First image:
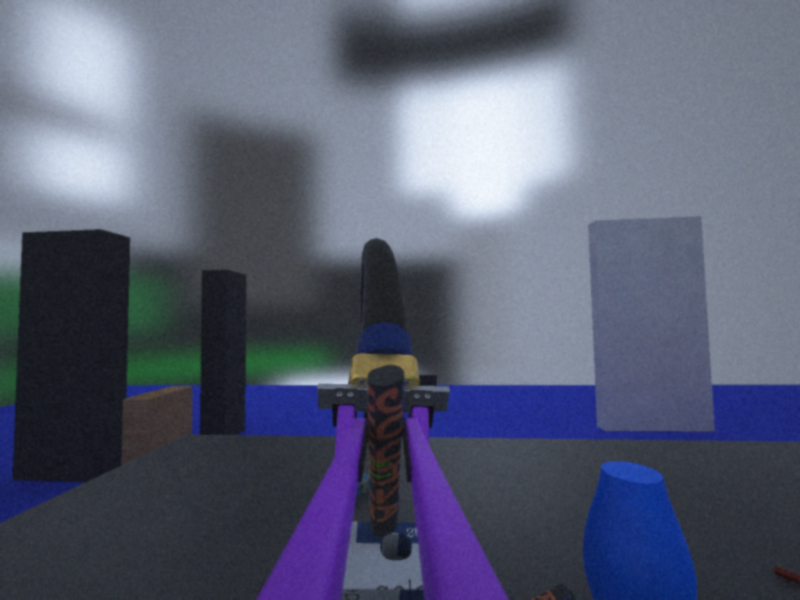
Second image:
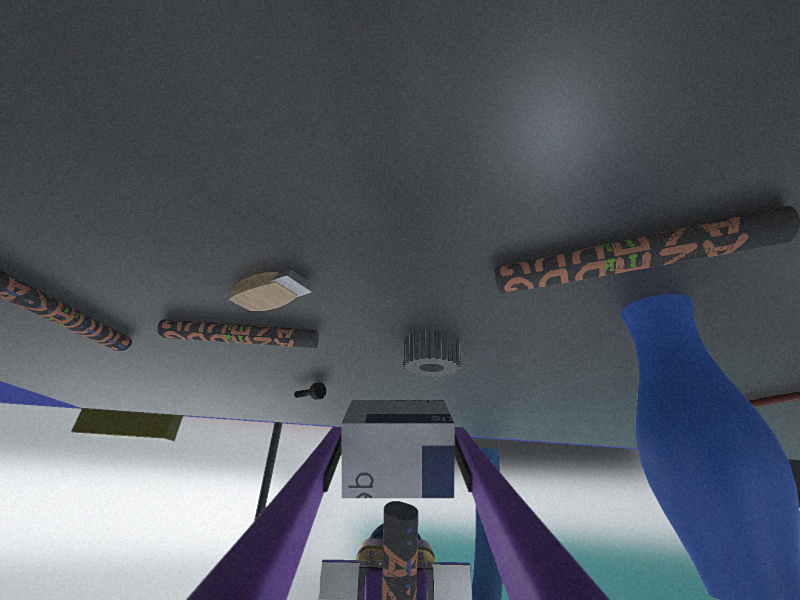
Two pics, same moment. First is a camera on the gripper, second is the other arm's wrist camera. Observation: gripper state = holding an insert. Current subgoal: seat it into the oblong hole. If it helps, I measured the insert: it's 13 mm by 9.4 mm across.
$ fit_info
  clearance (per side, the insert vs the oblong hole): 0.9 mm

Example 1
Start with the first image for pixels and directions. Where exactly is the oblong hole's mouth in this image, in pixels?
(396, 546)
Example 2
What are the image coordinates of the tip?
(384, 524)
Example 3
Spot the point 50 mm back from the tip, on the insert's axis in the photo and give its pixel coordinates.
(385, 452)
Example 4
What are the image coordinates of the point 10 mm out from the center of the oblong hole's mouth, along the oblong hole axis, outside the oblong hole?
(397, 533)
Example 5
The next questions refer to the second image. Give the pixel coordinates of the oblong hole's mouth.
(416, 481)
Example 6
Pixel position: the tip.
(400, 510)
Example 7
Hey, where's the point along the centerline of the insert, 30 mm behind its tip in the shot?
(399, 589)
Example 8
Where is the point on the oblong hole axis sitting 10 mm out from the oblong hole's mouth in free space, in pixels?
(416, 508)
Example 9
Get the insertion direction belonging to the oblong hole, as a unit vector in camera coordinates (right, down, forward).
[0.00, -1.00, -0.01]
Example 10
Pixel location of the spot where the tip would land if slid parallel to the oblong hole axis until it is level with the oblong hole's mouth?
(400, 489)
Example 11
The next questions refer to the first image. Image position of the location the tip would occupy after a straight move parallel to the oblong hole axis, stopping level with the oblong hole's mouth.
(383, 534)
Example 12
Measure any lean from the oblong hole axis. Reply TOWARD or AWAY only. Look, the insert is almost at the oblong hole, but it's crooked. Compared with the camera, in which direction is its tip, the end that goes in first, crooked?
AWAY
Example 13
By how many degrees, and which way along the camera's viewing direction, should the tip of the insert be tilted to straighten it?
2.6° toward the camera
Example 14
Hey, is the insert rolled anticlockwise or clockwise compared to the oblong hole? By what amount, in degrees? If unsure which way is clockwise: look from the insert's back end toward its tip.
anticlockwise, 26.1 degrees
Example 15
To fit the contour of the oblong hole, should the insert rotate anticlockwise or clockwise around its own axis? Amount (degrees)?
clockwise, 26.1 degrees
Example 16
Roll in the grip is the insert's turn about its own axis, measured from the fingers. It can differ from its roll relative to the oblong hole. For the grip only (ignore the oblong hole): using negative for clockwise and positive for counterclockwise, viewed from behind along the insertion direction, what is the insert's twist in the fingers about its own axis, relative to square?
26.1°
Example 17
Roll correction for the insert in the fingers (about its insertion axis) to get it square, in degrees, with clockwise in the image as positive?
26.1°
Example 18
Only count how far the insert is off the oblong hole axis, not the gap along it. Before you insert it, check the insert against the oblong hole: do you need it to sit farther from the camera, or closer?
Closer
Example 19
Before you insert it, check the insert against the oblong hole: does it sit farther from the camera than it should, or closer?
Farther
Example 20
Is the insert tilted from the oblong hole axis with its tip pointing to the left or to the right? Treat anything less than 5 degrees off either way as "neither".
neither
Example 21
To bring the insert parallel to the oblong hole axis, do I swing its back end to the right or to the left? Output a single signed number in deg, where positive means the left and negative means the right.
-1.1
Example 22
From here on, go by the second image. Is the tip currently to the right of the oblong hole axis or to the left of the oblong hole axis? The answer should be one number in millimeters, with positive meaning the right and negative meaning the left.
-5.7
